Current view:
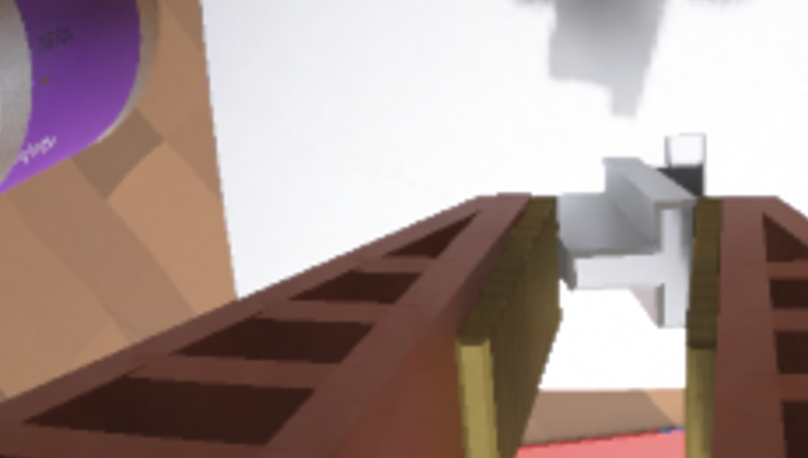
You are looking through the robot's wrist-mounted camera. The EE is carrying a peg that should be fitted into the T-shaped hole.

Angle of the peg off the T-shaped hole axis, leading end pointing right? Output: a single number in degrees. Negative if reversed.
-11
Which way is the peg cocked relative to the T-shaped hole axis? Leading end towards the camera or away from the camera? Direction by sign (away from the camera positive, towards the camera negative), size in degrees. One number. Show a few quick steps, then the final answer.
Leading end at (586, 207)
30 mm back along its center line: (628, 260)
If it were straight, that would be at (549, 302)
The difference has a component of 58.3 px towards the camera
At about 10.12 px/mm, that's 58.3 / 10.12 = 5.8 mm
Its tail end leans asin(5.8 / 30) = 11° that way, so its leading end points away from the camera
Final answer: 11
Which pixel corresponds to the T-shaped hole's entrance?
(656, 184)
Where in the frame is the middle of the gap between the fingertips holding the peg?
(629, 259)
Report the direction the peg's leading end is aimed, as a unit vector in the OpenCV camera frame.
[-0.22, -0.09, 0.97]
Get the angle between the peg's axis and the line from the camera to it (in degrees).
12 degrees
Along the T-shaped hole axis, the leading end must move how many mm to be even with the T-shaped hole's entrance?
20.8 mm
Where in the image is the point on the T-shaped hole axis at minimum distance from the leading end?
(645, 233)
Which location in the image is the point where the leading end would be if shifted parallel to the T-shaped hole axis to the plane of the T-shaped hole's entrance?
(604, 161)
